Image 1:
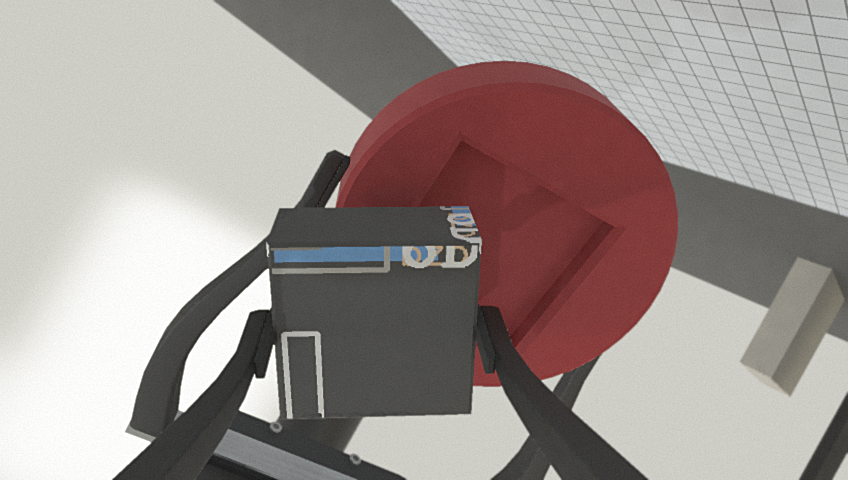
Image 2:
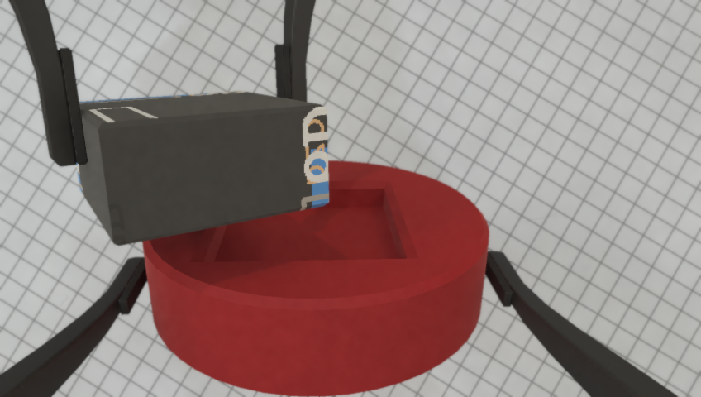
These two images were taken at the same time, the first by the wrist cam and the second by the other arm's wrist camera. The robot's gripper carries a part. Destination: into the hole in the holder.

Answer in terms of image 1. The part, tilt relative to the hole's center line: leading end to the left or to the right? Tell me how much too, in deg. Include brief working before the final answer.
Leading end at (375, 289)
20 mm back along its center line: (375, 331)
If it were straight, that would be at (372, 338)
The difference has a component of 4.2 px to the right
At about 4.51 px/mm, that's 4.2 / 4.51 = 0.9 mm
Its back end leans asin(0.9 / 20) = 3° that way, so its leading end points to the left
So: 3° left

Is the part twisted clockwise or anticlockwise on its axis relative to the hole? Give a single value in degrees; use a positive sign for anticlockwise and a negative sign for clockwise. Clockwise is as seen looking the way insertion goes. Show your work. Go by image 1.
Across its leading end, its midline runs from (289, 290) to (460, 288)
Matched to the hole, that would run from (298, 251) to (447, 324)
So it's rolled about 30° anticlockwise
So: 30

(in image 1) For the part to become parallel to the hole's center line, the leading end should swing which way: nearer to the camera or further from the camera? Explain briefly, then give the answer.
If it were straight, the part would be seen about 33° from end-on
It's seen about 27° from end-on
Its back end leans 33 - 27 = 6° nearer to the camera, so its leading end points further from the camera
So: nearer

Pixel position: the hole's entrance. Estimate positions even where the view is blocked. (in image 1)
(489, 259)

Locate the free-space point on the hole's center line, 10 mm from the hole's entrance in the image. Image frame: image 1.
(494, 279)

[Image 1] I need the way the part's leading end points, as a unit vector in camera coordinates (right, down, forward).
[-0.05, -0.38, 0.92]

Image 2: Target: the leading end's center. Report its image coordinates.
(197, 199)

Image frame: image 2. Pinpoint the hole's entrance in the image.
(307, 214)

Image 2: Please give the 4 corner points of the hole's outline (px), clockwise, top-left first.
(231, 184), (384, 182), (408, 254), (201, 257)

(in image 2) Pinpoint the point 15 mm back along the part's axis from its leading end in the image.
(192, 135)

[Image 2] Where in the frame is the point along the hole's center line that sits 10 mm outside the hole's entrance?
(306, 179)

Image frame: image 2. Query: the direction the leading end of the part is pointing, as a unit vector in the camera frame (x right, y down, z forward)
[0.02, 0.96, 0.27]

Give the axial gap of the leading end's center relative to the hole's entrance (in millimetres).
11.4

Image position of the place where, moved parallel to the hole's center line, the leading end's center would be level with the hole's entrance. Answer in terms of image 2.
(202, 243)

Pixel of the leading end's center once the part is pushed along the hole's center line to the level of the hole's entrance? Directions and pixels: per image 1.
(376, 266)

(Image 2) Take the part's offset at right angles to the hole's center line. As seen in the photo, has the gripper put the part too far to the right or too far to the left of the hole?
It has put it too far to the left.

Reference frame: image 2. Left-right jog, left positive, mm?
-26.6 mm

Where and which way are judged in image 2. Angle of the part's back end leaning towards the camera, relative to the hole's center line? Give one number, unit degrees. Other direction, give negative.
-6
